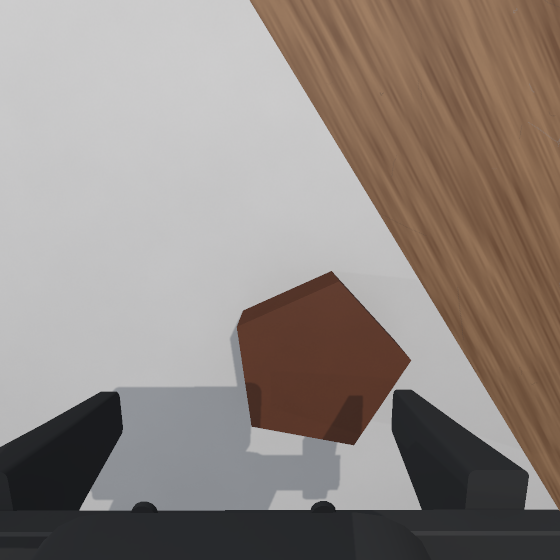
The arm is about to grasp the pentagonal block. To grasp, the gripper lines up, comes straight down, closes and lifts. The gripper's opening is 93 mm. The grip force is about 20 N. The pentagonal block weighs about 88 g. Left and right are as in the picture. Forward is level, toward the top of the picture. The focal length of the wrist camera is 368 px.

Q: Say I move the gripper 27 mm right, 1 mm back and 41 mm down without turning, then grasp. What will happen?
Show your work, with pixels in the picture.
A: Open fingertips: (219, 364) and (426, 362)
Their height above the table: 20 mm
Way in: clear.
The fingers overlap it by 5 mm from their tips.
Width at the pads: 73 mm
Once gripped, the pads press on it head-on.
Weight: about 88 g
Center of mass: (315, 358), 4 mm horizontally from the middle of where it's gripped
The pads can hold that.
Answer: It's held firmly, and lifts cleanly.

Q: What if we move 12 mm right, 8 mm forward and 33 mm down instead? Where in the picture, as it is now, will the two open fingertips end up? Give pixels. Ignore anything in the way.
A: (180, 353) and (399, 352)

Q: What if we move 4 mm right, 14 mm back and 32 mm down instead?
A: (165, 400) and (379, 399)
